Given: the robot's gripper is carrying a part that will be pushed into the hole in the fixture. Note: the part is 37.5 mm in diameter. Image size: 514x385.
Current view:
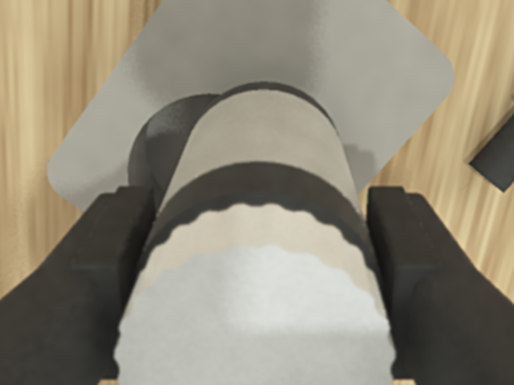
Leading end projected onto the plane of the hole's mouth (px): [264, 153]
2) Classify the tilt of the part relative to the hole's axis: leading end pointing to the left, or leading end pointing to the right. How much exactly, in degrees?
1 degree right
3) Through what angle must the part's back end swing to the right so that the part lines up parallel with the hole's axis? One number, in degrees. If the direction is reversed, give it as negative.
1
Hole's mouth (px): [213, 178]
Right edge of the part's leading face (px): [331, 162]
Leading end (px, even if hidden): [265, 155]
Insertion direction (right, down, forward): [-0.03, -0.38, 0.92]
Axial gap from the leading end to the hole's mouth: 0.1 cm
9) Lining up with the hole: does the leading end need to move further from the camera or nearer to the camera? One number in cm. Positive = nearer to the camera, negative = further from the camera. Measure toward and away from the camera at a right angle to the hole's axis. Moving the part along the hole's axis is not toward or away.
-0.8
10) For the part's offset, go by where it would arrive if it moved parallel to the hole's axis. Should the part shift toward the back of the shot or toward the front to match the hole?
Toward the back
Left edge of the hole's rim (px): [127, 170]
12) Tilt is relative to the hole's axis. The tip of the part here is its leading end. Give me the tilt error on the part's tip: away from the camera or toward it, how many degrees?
Toward the camera, 3°
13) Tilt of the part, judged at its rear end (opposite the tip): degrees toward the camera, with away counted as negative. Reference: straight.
-3°
